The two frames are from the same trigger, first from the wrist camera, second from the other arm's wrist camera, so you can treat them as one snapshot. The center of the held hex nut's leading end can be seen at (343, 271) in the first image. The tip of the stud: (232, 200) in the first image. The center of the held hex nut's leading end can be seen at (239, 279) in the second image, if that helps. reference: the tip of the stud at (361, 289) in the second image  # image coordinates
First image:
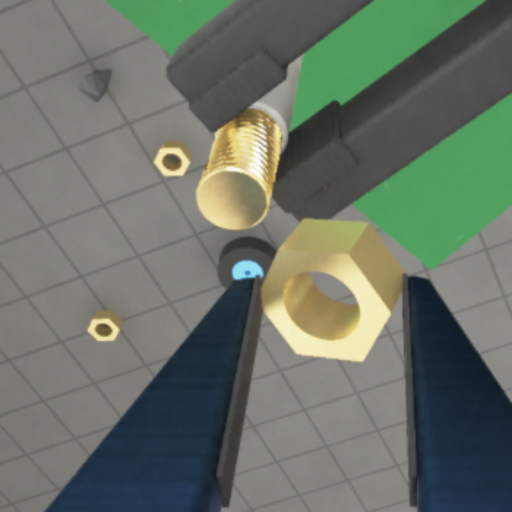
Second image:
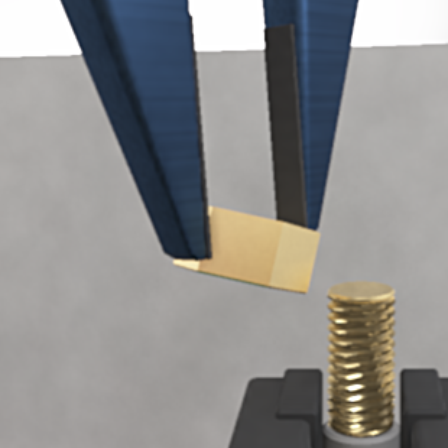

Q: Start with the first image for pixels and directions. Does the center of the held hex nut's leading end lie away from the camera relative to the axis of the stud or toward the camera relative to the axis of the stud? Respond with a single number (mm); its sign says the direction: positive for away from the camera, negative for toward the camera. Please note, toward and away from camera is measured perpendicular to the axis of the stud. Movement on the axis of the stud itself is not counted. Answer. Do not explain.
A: 8.3
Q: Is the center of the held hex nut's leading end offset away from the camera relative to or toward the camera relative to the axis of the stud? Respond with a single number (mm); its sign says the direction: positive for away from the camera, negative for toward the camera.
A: 8.3
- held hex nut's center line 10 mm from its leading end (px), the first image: (321, 305)
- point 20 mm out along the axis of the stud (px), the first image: (212, 272)
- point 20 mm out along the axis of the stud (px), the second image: (361, 173)
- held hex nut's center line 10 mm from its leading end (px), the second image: (253, 219)
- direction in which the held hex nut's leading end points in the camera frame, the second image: [-0.21, 0.97, -0.09]
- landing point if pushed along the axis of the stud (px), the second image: (240, 300)
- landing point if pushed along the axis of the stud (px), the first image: (344, 259)
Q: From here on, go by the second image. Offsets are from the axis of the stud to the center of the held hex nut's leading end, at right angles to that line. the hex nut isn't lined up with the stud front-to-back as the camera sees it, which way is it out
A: forward, toward the camera
